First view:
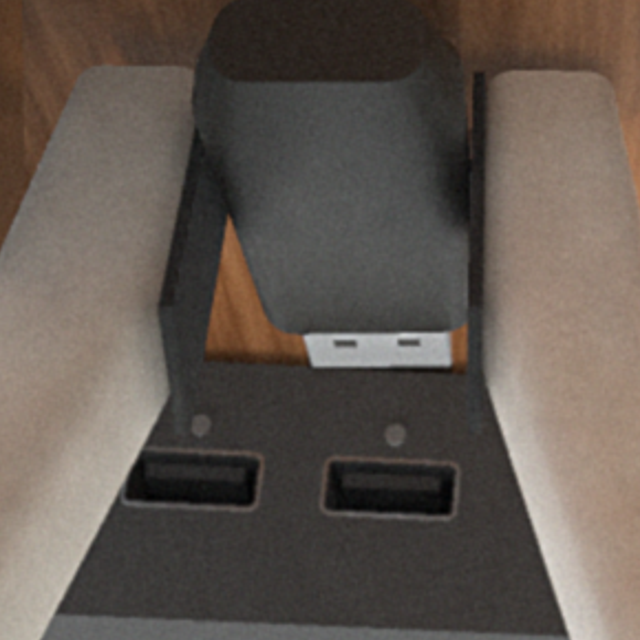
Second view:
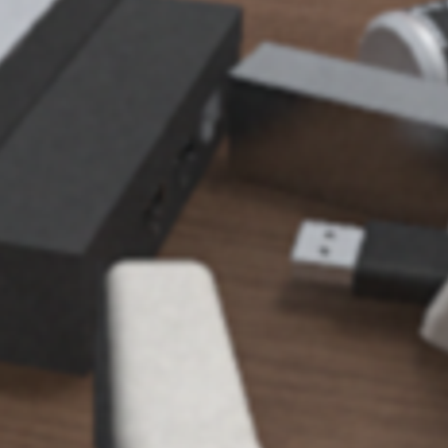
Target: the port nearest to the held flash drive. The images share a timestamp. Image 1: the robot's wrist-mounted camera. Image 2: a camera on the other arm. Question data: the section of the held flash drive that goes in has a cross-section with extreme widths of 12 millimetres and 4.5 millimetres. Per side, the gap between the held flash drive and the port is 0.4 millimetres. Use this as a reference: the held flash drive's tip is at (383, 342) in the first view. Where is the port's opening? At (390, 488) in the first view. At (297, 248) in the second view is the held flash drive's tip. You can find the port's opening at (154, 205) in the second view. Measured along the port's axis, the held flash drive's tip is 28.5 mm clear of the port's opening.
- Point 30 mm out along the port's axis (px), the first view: (375, 383)
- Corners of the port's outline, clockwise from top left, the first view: (328, 459), (456, 465), (452, 517), (322, 511)
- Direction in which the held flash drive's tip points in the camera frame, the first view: [-0.06, 0.48, 0.87]
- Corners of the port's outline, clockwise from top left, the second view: (164, 177), (164, 201), (144, 234), (144, 210)
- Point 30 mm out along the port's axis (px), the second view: (305, 230)
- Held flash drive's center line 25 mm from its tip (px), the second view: (428, 266)
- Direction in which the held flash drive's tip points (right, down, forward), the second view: [-0.97, -0.14, 0.22]
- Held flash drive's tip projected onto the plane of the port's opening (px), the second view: (154, 225)
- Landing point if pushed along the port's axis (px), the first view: (396, 446)

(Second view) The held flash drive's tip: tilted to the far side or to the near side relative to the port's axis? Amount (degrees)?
Near side, 1 degree

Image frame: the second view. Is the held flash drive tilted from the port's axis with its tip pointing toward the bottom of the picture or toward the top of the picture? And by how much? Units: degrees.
Down, 1 degree

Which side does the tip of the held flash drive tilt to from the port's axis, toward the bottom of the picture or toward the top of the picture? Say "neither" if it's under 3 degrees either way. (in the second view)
neither

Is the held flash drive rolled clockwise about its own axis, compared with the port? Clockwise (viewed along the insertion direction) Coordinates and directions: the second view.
No

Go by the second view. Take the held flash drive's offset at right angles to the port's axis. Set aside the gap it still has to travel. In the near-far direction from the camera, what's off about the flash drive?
It's too far from the camera.

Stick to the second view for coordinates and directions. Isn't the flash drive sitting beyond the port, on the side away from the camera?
Yes
